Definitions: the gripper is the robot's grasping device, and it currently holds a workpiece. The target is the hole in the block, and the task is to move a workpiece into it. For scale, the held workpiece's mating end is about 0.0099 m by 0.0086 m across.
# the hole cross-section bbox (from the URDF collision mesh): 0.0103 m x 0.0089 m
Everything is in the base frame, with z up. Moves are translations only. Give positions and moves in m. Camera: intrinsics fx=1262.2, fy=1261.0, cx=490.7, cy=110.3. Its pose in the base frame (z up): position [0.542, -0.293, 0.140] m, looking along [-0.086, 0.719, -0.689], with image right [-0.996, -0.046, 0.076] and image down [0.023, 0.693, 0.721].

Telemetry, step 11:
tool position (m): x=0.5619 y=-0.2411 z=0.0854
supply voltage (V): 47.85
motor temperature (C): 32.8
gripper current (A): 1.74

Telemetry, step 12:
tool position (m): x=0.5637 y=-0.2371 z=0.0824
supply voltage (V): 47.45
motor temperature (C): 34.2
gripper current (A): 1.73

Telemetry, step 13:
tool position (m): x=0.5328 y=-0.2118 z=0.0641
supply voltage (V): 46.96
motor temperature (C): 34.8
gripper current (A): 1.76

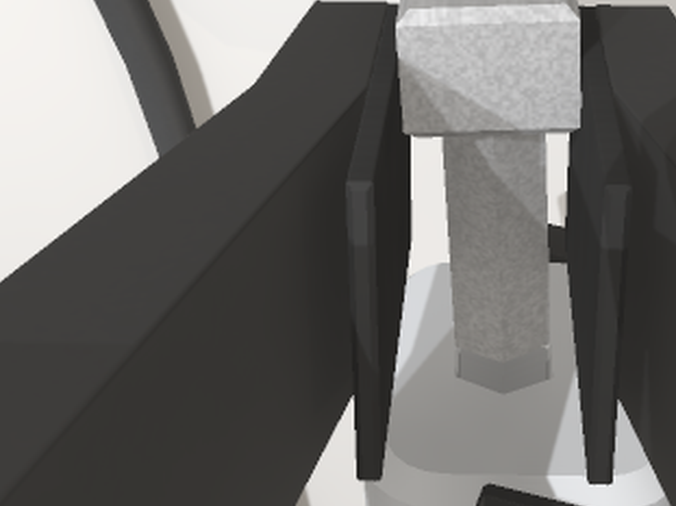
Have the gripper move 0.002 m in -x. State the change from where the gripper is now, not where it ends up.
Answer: x=-0.0020 y=0.0000 z=0.0000

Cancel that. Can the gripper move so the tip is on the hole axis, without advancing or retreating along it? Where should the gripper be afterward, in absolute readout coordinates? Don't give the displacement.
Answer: x=0.5320 y=-0.2096 z=0.0587

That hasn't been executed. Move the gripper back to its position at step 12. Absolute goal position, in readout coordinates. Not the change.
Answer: x=0.5637 y=-0.2371 z=0.0824
